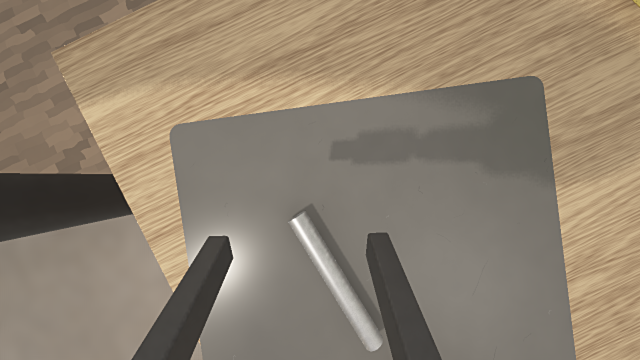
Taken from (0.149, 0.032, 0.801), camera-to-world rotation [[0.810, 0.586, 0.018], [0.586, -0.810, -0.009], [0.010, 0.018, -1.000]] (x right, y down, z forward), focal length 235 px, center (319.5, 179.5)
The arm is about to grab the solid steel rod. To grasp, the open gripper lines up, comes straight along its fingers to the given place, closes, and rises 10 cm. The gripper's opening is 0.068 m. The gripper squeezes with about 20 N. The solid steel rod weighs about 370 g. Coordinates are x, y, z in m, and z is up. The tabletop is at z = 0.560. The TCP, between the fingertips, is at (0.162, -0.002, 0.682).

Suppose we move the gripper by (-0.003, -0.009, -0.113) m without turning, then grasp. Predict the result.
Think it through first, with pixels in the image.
Open fingertips: (265, 217) and (334, 216)
Their height above the table: 0.009 m
Way in: clear.
The fingers overlap it by 0.016 m from their tips.
Width at the pads: 0.025 m
Once gripped, the pads press on it about 15° from head-on.
Weight: about 370 g
Center of mass: (335, 279)
That's more twist than the pads can resist.
Answer: It swings in the fingers, since they grip too far from its center of mass.

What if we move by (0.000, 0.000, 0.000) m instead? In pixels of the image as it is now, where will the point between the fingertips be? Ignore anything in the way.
(299, 244)

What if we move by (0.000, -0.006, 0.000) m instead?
(292, 254)

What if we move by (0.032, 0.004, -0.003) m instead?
(354, 272)

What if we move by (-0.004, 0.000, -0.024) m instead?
(297, 229)
